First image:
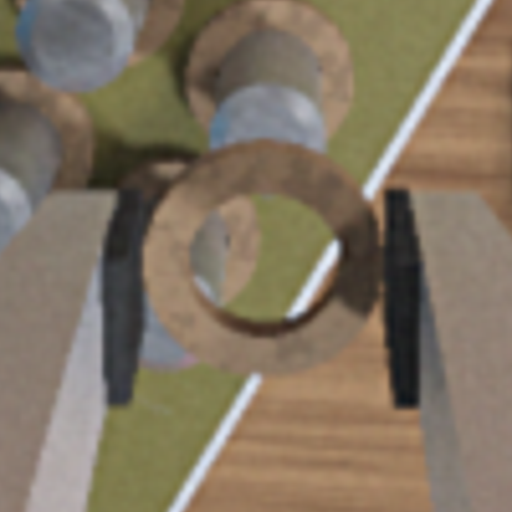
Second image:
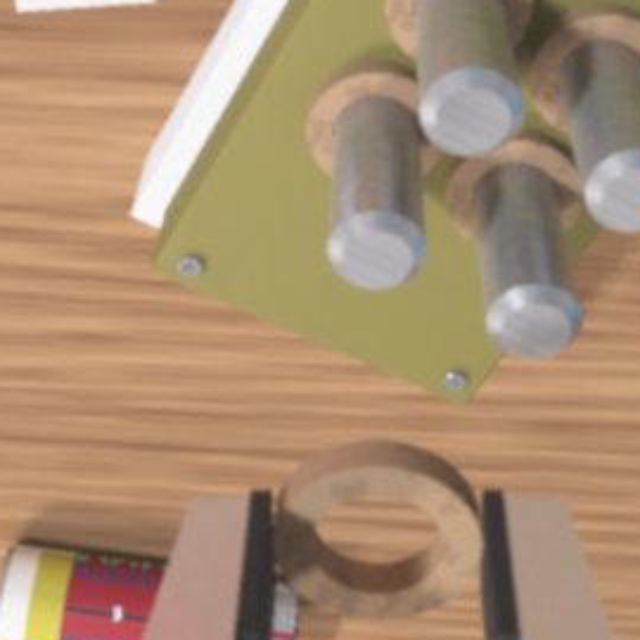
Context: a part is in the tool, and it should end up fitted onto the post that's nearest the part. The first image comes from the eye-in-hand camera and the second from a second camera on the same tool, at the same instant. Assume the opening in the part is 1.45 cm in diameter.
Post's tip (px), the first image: (267, 144)
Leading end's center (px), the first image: (263, 250)
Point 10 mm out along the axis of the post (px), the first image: (266, 167)
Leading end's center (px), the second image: (377, 515)
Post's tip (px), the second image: (377, 259)
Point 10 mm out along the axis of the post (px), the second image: (377, 306)
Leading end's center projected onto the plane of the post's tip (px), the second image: (376, 267)
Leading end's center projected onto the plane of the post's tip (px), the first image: (269, 133)
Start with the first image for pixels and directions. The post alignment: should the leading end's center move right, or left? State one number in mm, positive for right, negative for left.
-0.2
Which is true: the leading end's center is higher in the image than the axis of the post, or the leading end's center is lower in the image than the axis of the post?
Higher
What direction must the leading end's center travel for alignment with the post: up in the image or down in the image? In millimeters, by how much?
Down, 1.4 mm
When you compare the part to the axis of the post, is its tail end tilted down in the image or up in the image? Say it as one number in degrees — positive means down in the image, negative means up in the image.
+2
